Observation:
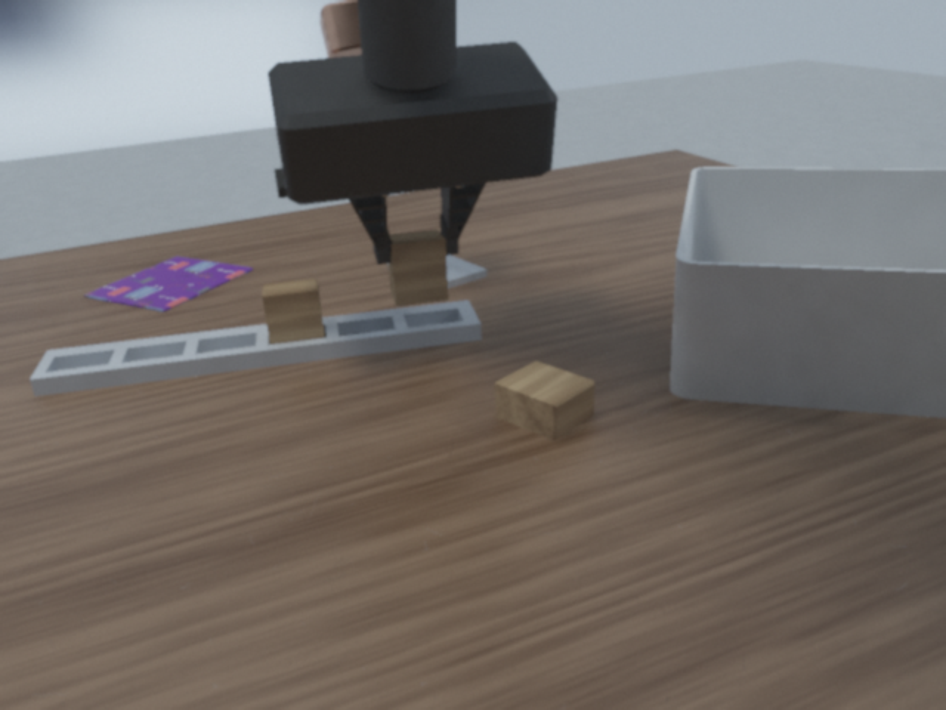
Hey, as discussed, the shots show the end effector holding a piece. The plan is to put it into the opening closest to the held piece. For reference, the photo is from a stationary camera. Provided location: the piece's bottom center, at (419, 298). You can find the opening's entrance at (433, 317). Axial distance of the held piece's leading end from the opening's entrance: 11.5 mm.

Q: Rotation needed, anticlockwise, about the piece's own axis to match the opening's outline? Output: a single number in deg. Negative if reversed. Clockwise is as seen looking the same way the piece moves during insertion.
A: -3
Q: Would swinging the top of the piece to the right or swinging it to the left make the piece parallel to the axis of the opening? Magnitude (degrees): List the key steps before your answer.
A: Bottom at (419, 298)
30 mm back along its center line: (415, 243)
If it were straight, that would be at (414, 243)
The difference has a component of 1.0 px to the right
At about 1.97 px/mm, that's 1.0 / 1.97 = 0.5 mm
Its top leans asin(0.5 / 30) = 1° that way, so its bottom points to the left
So: 1° left
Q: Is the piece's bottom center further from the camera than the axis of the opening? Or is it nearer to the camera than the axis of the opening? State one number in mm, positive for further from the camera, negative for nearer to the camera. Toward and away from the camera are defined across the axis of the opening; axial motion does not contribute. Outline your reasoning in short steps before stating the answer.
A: Bottom at (419, 298), opening at (433, 317)
Gap along the axis ≈ 11.5 mm
Pushed straight in, it lands at (421, 319)
Its miss has a component of 0.3 px nearer to the camera
Scale that way ≈ 0.72 px/mm
Offset = 0.3 / 0.72 = 0.4 mm
So: -0.4
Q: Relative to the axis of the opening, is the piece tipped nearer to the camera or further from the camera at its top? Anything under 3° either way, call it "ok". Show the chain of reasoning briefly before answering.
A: If it were straight, the piece would be seen about 69° from end-on
It's seen about 70° from end-on
Its top leans 70 - 69 = 1° further from the camera, so its bottom points nearer to the camera
So: ok
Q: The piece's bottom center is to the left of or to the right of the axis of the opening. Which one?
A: Left
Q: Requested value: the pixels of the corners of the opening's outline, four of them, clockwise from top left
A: (403, 314), (457, 308), (464, 321), (407, 327)
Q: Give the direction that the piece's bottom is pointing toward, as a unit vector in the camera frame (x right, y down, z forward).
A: [0.04, 0.92, 0.40]
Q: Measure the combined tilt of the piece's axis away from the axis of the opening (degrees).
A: 2
